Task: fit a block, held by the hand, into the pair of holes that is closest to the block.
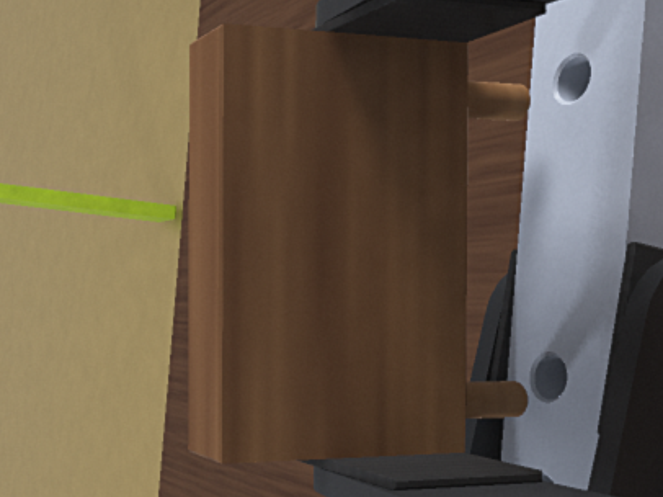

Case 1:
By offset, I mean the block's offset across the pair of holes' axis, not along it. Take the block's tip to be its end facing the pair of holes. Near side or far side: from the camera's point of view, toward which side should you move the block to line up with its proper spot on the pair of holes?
Near side
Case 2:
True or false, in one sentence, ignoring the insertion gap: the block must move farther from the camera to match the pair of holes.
False, it must not move farther from the camera.
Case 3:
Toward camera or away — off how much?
2.5 mm away from the camera.
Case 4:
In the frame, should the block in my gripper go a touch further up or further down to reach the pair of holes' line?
up
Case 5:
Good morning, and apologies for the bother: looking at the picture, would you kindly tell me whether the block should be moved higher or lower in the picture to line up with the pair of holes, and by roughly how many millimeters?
Higher, by 4.0 mm
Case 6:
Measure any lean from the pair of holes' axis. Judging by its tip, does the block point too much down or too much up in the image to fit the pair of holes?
up
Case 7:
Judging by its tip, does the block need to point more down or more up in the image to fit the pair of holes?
down
